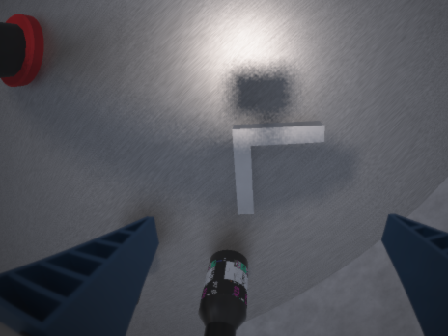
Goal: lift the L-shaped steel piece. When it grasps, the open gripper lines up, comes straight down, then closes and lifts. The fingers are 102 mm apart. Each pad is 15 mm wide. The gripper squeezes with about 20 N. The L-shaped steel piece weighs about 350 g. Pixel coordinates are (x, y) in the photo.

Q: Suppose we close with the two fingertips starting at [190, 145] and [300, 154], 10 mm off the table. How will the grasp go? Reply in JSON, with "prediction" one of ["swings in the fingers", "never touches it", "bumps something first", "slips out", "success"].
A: {"prediction": "success"}
